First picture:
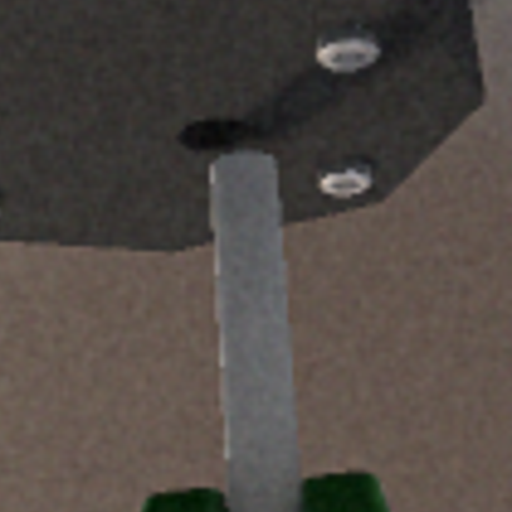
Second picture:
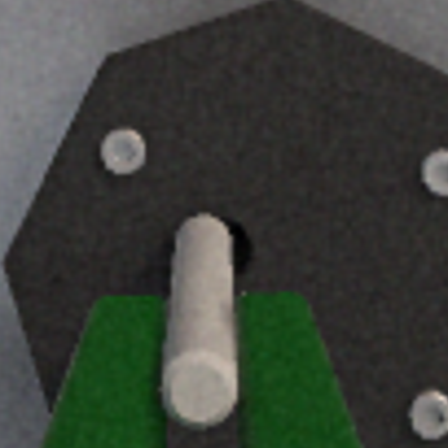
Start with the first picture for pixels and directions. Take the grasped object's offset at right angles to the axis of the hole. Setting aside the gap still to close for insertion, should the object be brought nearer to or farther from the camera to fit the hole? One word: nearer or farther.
nearer

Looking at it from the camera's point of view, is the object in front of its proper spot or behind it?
behind

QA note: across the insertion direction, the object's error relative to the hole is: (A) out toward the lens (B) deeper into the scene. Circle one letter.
B

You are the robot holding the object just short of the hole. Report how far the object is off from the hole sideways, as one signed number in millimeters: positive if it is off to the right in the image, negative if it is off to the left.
+2.1 mm

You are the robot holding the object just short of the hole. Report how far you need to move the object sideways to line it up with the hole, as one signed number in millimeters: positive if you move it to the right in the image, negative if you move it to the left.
-2.1 mm

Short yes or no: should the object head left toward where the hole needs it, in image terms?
Yes
